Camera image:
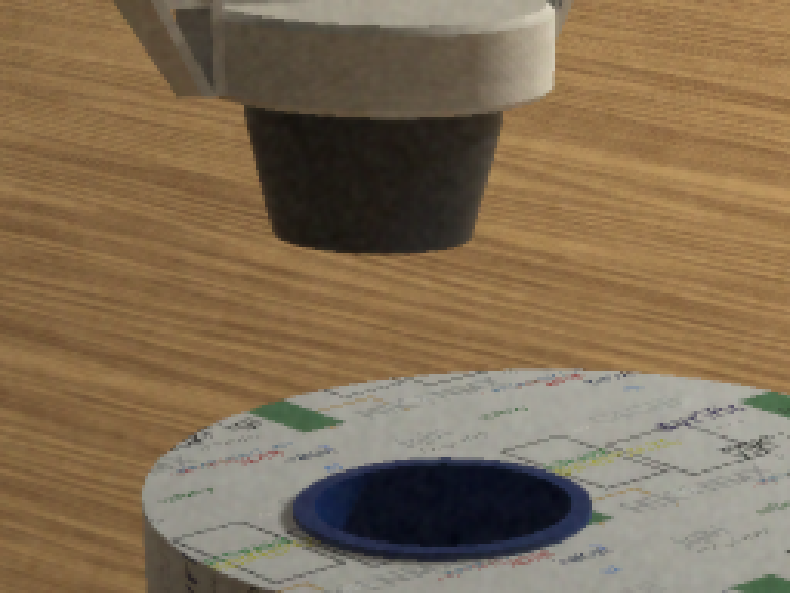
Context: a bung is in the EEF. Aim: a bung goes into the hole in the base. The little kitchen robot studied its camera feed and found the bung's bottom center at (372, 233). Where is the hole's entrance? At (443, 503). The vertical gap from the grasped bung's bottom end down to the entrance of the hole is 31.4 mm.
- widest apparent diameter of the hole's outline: 257 px
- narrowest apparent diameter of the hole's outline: 82 px
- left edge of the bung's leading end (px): (272, 231)
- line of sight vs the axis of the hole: 71°
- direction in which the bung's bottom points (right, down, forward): [-0.04, 0.94, 0.34]
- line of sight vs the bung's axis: 78°
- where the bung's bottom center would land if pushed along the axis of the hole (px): (378, 481)
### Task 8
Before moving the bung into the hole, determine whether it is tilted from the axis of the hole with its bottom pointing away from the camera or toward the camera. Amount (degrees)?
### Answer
2° toward
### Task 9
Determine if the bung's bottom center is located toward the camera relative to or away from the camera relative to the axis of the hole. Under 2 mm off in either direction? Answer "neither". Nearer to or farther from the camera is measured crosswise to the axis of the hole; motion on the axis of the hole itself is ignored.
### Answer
away
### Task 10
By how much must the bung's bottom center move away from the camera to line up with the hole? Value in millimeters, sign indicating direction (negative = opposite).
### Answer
-8.8
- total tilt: 3°
